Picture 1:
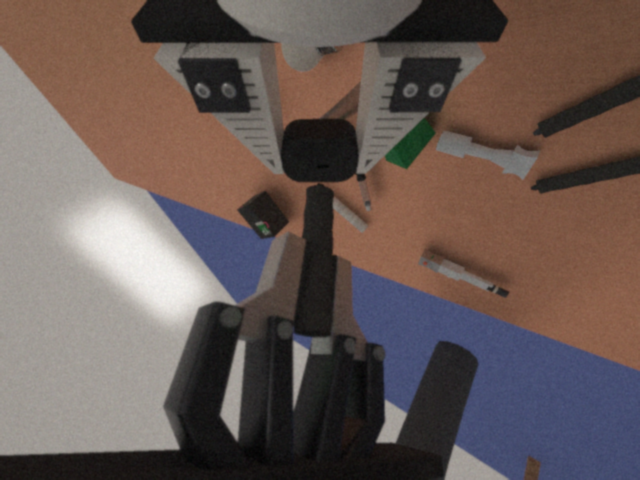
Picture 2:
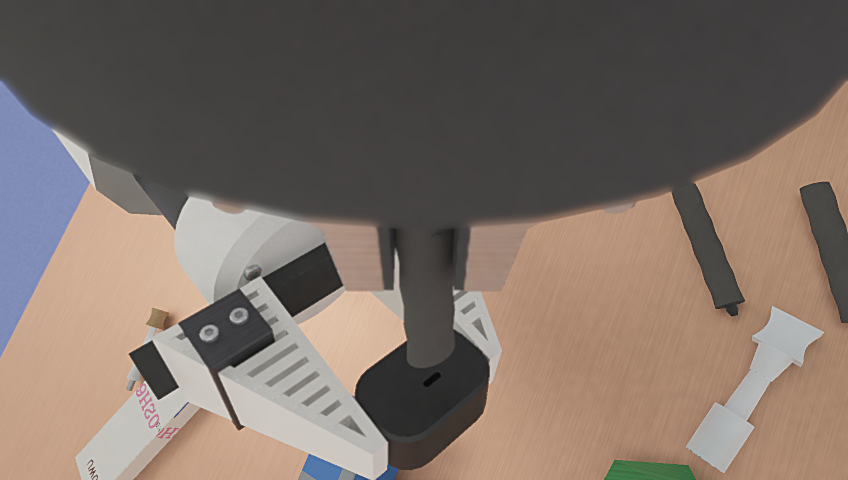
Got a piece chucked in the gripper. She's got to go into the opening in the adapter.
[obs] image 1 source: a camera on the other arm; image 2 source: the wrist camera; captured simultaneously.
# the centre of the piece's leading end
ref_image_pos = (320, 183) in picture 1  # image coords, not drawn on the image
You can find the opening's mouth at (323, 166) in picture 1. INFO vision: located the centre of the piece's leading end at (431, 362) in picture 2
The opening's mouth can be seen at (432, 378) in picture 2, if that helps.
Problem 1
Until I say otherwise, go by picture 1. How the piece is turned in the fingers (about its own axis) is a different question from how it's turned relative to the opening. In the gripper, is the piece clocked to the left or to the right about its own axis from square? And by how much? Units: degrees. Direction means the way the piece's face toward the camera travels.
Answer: 31° left
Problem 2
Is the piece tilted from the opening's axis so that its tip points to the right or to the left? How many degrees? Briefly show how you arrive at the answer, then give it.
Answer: Tip at (320, 183)
50 mm back along its center line: (314, 289)
If it were straight, that would be at (320, 289)
The difference has a component of 6.0 px to the left
At about 3.07 px/mm, that's 6.0 / 3.07 = 2.0 mm
Its rear end leans asin(2.0 / 50) = 2° that way, so its tip points to the right
So: 2° right
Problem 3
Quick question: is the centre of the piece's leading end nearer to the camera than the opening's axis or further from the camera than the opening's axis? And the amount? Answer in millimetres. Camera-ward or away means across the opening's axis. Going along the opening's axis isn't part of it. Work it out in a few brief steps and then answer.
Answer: Picture 1: tip at (320, 183), opening at (323, 166)
Picture 2: tip at (431, 362), opening at (432, 378)
Let g be the gap along the axis, d the offset away from picture 1's camera, and s the offset to the right in picture 1
s ≈ -1.2 mm
In picture 1 it looks 7.1 mm out along the axis: 0.63 g + 0.78 d + 0.01 s = 7.1
In picture 2 it looks 3.8 mm out along the axis: 0.52 g - 0.63 d + 0.58 s = 3.8
Solving: g = 10.0 mm, d = 1.1 mm
So: 1.1 mm further
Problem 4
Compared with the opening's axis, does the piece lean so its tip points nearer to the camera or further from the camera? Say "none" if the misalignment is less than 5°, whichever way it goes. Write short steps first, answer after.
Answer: Tip at (320, 183)
50 mm back along its center line: (314, 289)
If it were straight, that would be at (320, 289)
The difference has a component of 0.0 px nearer to the camera
At about 1.35 px/mm, that's 0.0 / 1.35 = 0.0 mm
Its rear end leans asin(0.0 / 50) = 0° that way
So: none
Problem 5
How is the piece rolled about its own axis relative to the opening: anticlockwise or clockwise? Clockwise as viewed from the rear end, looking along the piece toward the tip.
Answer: clockwise
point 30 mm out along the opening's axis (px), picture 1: (323, 217)
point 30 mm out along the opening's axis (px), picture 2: (432, 303)
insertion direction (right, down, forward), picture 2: [0.01, 0.71, 0.71]
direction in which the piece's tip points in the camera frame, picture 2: [0.04, 0.69, 0.72]
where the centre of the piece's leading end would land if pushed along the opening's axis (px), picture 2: (431, 384)
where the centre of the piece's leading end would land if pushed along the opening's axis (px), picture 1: (320, 168)
